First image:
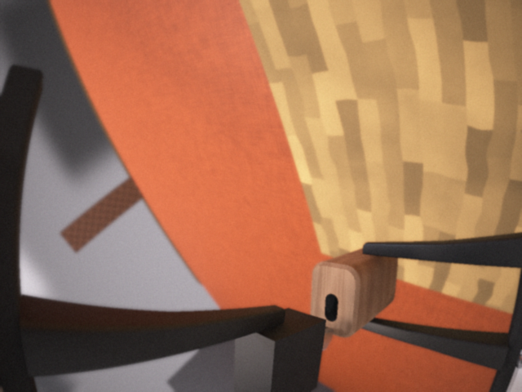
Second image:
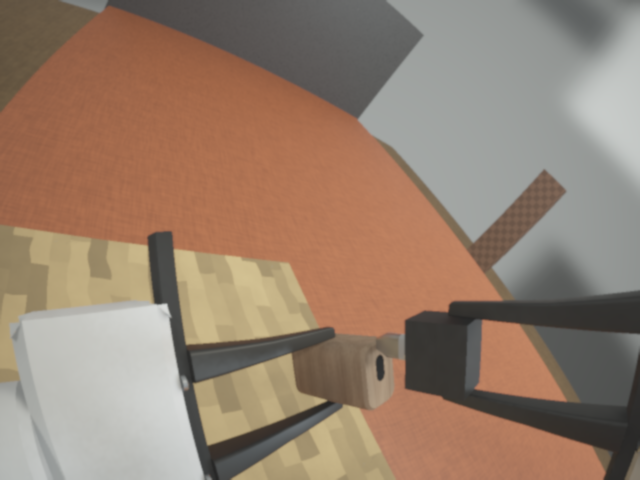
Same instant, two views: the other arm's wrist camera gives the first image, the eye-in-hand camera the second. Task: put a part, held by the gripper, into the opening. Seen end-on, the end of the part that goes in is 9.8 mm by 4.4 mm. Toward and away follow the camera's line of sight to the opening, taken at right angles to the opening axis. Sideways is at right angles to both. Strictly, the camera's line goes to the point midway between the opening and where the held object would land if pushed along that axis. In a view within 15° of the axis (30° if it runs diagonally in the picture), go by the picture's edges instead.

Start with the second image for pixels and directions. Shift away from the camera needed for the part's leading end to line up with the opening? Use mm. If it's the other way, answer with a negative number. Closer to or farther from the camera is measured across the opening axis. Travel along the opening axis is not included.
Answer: 4.4
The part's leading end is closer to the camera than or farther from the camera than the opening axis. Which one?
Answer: Closer
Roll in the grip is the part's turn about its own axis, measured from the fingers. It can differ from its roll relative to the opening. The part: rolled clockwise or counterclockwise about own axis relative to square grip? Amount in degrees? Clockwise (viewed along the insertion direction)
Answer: Counterclockwise, 3°
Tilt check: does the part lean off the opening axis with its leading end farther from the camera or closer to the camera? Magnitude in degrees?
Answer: Closer, 2°
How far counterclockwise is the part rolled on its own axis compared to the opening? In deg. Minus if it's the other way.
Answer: 0
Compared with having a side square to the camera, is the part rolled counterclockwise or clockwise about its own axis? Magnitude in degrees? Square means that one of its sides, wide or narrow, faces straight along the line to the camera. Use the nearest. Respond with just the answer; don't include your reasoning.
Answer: Counterclockwise, 22°
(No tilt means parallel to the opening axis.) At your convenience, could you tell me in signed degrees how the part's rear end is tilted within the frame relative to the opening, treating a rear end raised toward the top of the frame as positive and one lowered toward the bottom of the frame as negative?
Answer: -4°
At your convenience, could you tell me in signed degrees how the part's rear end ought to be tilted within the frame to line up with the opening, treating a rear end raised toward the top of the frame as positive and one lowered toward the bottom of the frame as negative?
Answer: +4°
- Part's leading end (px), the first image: [330, 334]
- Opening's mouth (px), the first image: [331, 307]
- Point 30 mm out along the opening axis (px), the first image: [272, 337]
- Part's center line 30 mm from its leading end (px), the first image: [273, 362]
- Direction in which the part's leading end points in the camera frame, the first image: [0.73, 0.07, 0.68]
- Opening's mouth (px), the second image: [380, 367]
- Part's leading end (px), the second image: [377, 343]
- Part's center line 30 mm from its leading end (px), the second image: [451, 354]
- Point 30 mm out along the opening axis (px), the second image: [452, 375]
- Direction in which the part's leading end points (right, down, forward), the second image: [-0.72, 0.04, 0.69]
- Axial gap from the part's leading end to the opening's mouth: 0.3 mm
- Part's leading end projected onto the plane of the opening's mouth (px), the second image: [376, 343]
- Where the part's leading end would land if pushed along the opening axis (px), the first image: [330, 333]
